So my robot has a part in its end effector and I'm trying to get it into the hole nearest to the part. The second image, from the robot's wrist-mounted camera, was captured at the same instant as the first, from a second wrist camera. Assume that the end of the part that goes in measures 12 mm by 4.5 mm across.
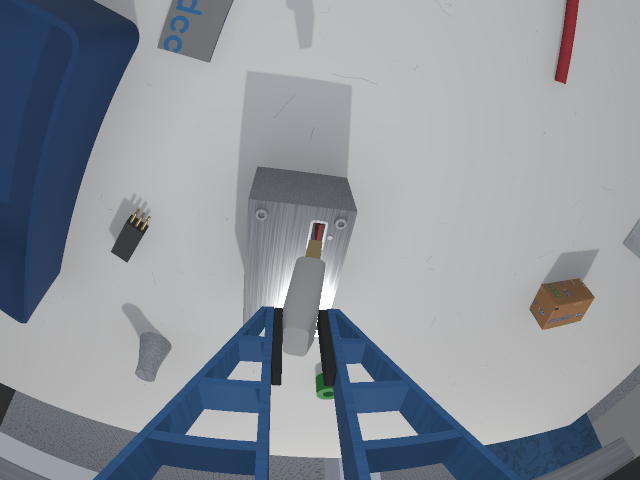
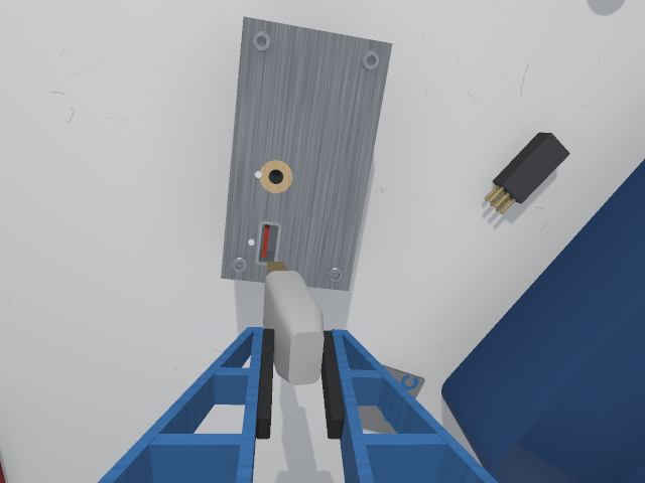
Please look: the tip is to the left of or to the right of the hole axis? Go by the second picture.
right
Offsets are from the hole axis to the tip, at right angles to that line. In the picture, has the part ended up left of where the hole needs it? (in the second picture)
No
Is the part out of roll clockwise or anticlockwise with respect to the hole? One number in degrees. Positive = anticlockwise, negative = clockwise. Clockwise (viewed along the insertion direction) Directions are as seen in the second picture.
4
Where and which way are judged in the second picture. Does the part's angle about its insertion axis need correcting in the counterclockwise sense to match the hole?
No.
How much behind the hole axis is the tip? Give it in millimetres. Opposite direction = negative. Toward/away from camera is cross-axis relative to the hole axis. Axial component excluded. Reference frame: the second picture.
5.1
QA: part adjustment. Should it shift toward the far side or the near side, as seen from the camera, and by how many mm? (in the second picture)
Near side, 5.1 mm
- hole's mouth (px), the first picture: (316, 236)
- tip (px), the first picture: (314, 254)
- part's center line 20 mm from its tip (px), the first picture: (305, 294)
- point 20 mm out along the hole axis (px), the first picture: (319, 268)
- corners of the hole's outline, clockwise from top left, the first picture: (313, 222), (325, 223), (320, 249), (308, 247)
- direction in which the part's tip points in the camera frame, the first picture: [0.11, -0.55, 0.83]
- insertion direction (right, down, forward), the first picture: [-0.06, -0.57, 0.82]
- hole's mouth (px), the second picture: (268, 243)
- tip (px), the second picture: (274, 281)
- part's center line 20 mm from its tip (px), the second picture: (288, 315)
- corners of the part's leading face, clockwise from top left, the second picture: (267, 261), (283, 261), (281, 301), (265, 302)
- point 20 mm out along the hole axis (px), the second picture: (266, 265)
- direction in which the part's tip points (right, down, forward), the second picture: [-0.26, -0.29, 0.92]
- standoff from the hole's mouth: 18.7 mm
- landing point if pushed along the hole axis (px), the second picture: (275, 259)
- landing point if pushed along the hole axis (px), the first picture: (312, 224)
